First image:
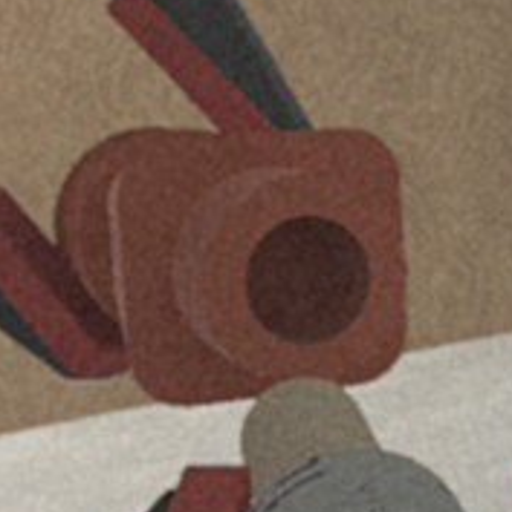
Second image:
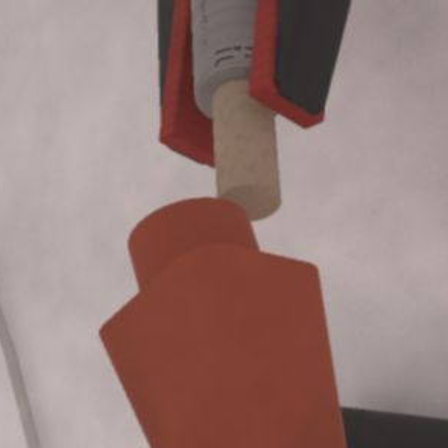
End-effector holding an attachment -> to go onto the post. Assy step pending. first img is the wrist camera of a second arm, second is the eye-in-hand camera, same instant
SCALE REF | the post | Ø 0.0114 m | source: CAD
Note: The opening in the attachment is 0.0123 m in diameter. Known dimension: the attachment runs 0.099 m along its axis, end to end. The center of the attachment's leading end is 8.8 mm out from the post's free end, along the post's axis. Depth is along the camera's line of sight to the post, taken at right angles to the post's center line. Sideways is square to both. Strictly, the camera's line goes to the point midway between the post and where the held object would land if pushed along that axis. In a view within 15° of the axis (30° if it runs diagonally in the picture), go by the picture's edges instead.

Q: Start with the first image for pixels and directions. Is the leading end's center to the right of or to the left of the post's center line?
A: right
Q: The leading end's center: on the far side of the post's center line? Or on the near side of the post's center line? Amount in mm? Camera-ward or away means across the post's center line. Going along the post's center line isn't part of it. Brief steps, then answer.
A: The first image: leading end at (308, 280), post at (302, 434)
The second image: leading end at (189, 233), post at (249, 206)
Let g be the gap along the axis, d the offset away from the first image's camera, and s the offset to the right in the first image
s ≈ 6.5 mm
In the first image it looks 13.2 mm out along the axis: 0.41 g - 0.91 d + 0.06 s = 13.2
In the second image it looks 3.9 mm out along the axis: 0.84 g + 0.49 d + 0.22 s = 3.9
Solving: g = 8.8 mm, d = -10.1 mm
So: near side, 10.1 mm
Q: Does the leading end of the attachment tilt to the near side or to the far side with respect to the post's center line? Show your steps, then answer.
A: Leading end at (308, 280)
50 mm back along its center line: (186, 236)
If it were straight, that would be at (247, 171)
The difference has a component of 31.6 px to the far side
At about 7.6 px/mm, that's 31.6 / 7.6 = 4.2 mm
Its rear end leans asin(4.2 / 50) = 5° that way, so its leading end points to the near side
So: near side
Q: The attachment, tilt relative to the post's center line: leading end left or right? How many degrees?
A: right, 12°
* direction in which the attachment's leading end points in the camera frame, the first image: [0.36, 0.09, -0.93]
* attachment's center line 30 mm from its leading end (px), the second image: (239, 400)
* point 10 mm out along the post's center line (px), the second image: (252, 256)
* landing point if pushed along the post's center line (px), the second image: (188, 187)
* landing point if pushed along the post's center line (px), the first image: (324, 307)
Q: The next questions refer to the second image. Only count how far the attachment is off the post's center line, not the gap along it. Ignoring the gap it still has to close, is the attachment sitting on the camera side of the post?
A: Yes
